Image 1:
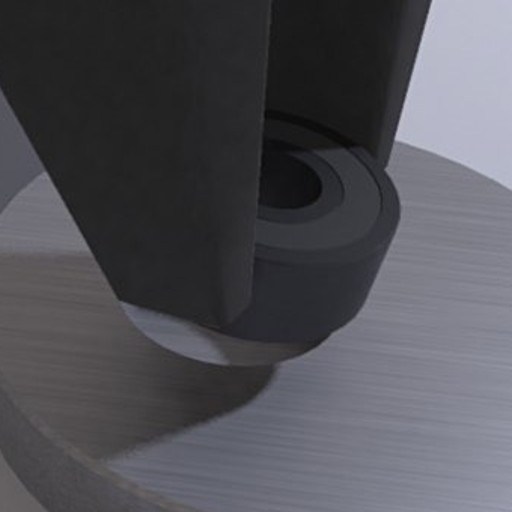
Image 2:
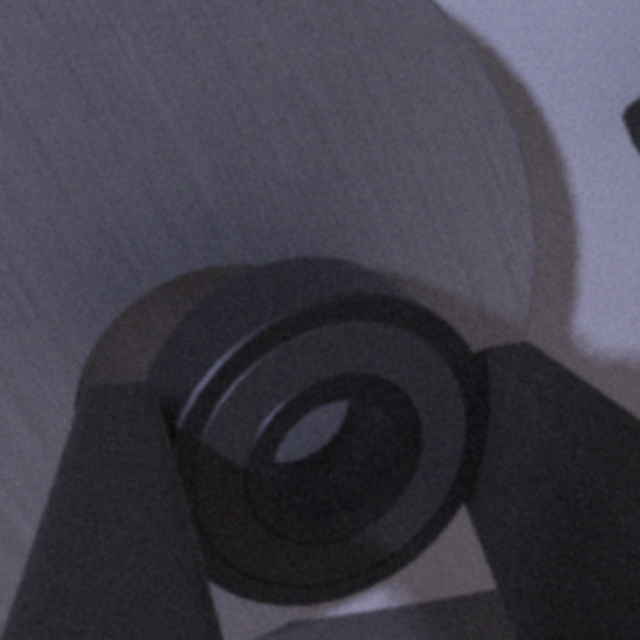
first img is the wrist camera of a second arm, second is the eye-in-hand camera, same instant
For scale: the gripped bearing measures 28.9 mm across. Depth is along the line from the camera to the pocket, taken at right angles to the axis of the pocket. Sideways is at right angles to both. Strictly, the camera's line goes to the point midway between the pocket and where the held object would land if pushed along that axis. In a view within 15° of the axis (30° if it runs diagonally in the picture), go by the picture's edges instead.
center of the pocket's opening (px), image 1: (229, 289)
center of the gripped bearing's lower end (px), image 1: (251, 255)
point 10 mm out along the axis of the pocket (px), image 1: (238, 226)
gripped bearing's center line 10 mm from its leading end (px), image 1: (271, 188)
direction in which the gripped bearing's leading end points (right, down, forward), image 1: [-0.14, 0.68, 0.72]
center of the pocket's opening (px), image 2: (220, 398)
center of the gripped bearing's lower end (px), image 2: (292, 408)
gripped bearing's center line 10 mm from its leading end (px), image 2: (330, 454)
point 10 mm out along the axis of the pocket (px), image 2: (245, 452)
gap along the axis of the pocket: 10 mm
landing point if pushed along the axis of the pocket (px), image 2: (263, 358)
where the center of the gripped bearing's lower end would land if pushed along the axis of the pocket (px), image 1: (241, 318)
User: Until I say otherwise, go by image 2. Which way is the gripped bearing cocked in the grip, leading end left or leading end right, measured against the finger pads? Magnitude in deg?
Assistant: left, 1.3°
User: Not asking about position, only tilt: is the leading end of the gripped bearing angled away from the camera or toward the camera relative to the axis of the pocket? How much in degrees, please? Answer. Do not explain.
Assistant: away, 5.9°
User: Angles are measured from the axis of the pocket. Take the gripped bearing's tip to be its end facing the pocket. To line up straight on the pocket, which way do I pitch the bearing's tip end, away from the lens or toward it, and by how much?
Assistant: Toward the lens, 5.9°
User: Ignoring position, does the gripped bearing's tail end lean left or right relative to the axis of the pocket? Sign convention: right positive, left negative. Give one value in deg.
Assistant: 3.9
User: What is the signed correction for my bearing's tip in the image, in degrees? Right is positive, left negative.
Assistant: 3.9°
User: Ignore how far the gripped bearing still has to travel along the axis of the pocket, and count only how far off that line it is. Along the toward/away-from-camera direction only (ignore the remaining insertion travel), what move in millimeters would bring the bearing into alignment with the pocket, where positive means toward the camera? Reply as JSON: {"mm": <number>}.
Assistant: {"mm": -2}
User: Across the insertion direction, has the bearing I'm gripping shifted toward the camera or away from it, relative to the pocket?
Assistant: It has shifted toward the camera.
